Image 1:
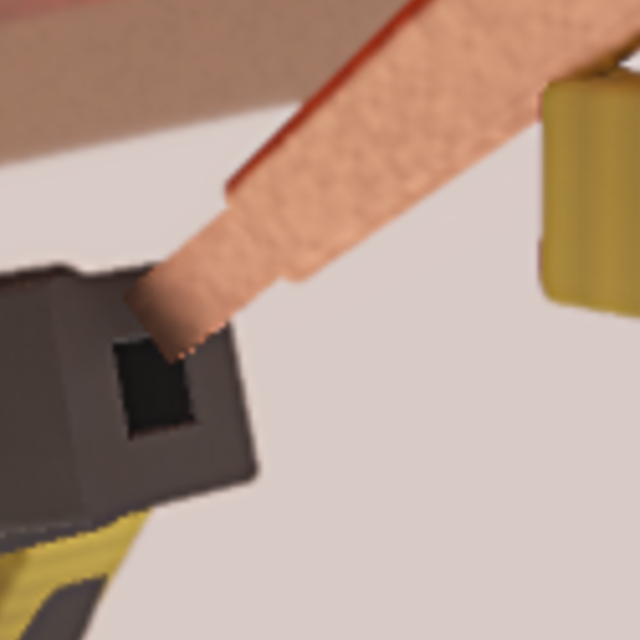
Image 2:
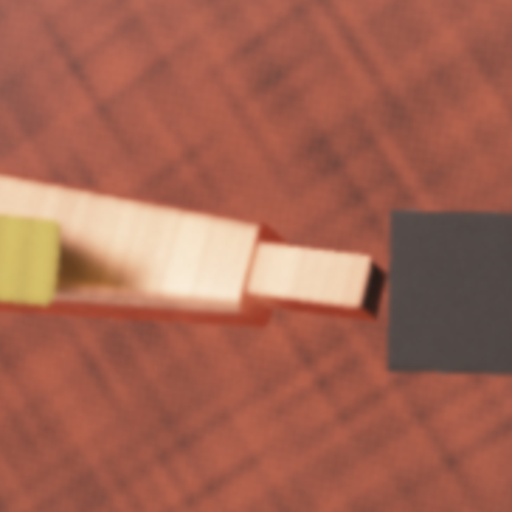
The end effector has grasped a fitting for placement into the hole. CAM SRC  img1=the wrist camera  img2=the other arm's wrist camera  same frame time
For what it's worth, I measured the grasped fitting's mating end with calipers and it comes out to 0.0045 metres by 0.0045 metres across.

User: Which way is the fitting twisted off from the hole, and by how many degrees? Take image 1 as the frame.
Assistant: Counterclockwise, 17°
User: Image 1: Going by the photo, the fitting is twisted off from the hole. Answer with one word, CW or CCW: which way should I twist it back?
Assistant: CW
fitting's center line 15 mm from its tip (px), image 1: (342, 171)
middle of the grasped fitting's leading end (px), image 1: (166, 315)
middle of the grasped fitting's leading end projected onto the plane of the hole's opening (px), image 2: (393, 290)
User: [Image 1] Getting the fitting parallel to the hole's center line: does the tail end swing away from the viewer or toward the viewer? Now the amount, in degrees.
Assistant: toward, 6°
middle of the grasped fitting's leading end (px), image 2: (373, 289)
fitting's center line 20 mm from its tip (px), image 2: (178, 264)
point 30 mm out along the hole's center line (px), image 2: (42, 283)
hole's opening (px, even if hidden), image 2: (391, 290)
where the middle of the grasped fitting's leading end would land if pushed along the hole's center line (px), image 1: (146, 320)
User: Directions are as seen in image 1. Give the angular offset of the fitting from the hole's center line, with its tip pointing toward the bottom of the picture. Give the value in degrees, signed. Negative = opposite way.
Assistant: +21
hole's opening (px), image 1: (156, 382)
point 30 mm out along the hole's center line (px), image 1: (575, 309)
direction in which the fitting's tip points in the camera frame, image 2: [0.89, 0.11, -0.44]
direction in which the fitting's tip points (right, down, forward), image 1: [-0.60, 0.61, 0.52]
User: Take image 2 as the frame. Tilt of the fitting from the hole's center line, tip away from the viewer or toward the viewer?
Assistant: toward
